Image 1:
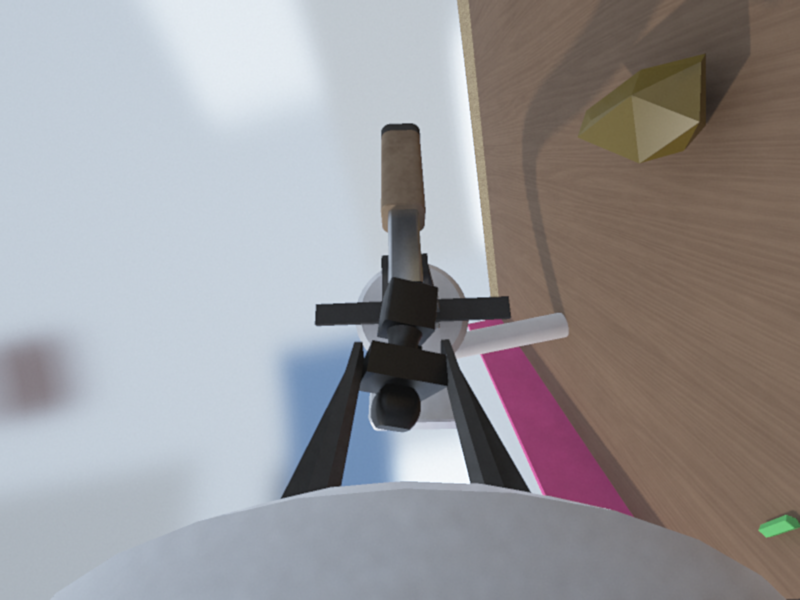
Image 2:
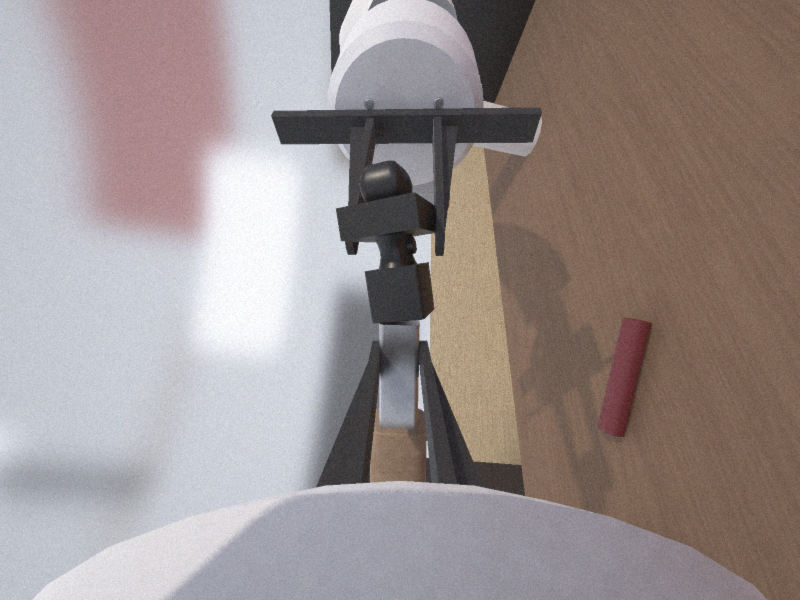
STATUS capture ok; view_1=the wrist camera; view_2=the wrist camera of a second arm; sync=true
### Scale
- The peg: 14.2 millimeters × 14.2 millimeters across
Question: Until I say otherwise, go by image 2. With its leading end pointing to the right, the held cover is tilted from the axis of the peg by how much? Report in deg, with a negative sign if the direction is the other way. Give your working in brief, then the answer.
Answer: Leading end at [404, 316]
50 mm back along its center line: [385, 177]
If it were straight, that would be at [406, 175]
The difference has a component of 20.9 px to the left
At about 2.85 px/mm, that's 20.9 / 2.85 = 7.3 mm
Its back end leans asin(7.3 / 50) = 8° that way, so its leading end points to the right
Answer: 8
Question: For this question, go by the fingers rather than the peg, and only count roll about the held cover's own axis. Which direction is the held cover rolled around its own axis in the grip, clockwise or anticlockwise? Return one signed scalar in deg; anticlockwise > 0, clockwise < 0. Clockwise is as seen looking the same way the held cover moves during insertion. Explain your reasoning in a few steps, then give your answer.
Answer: Across its leading end, its midline runs from [380, 318] to [430, 314]
Square in the fingers, that would run from [379, 319] to [430, 312]
So it's rolled about 14° clockwise
Answer: -14
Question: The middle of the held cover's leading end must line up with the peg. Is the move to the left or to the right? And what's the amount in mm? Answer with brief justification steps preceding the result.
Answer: Leading end at [404, 316], peg at [400, 321]
Gap along the axis ≈ 1.7 mm
Pushed straight on, it lands at [404, 320]
Its miss has a component of 4.3 px to the right
Scale that way ≈ 2.7 px/mm
Offset = 4.3 / 2.7 = 1.6 mm
Answer: 1.6 mm left
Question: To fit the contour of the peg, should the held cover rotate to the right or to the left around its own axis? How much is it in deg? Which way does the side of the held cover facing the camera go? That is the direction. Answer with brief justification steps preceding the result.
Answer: Across its leading end, its midline runs from [380, 318] to [430, 314]
Matched to the peg, that would run from [379, 319] to [430, 312]
So it's rolled about 14° to the left
Answer: 14 degrees right
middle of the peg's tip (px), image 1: [405, 289]
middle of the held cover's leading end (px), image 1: [409, 292]
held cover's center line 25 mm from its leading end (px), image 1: [402, 349]
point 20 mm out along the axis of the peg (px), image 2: [401, 266]
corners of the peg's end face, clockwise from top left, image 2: [383, 317], [419, 317], [419, 325], [379, 324]
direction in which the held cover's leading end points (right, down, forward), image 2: [0.14, 0.98, 0.12]
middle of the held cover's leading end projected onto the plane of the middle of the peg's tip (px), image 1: [409, 288]
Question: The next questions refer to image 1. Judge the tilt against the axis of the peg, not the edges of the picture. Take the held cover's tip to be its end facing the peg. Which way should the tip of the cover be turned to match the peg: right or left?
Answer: Left
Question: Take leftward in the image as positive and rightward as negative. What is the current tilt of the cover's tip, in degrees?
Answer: -8°
